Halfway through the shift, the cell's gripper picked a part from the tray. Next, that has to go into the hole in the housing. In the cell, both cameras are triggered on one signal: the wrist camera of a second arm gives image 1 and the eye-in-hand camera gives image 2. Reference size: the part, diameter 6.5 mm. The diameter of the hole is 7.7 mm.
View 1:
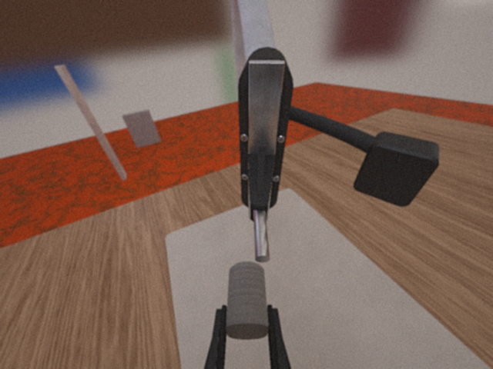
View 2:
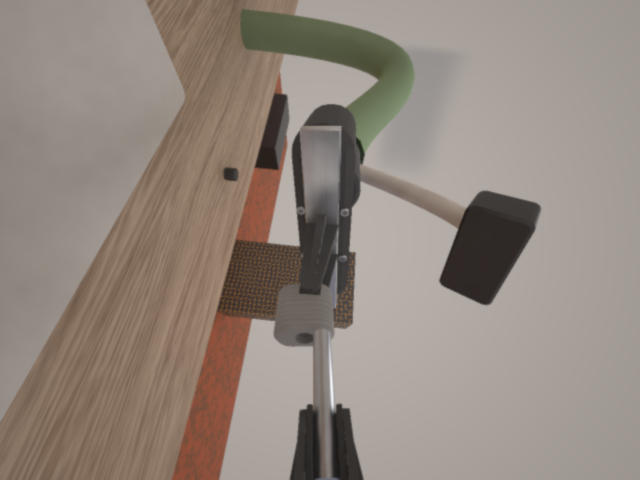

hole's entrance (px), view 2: (304, 338)
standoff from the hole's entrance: 0.3 cm

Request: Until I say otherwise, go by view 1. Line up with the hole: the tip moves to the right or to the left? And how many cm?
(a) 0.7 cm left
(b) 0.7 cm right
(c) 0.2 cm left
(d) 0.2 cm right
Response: a

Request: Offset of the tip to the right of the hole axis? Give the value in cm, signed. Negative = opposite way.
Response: 0.7
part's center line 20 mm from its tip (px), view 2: (323, 394)
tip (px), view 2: (321, 334)
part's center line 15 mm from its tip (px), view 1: (260, 230)
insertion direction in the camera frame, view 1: [0.01, 0.66, -0.75]
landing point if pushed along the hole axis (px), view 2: (321, 327)

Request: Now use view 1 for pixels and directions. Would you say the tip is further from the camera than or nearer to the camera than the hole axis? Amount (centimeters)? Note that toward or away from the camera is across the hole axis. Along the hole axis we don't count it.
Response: nearer, 0.7 cm
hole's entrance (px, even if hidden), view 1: (246, 272)
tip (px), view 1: (262, 259)
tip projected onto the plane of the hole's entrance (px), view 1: (262, 265)
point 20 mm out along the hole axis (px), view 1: (246, 234)
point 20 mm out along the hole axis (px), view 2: (302, 394)
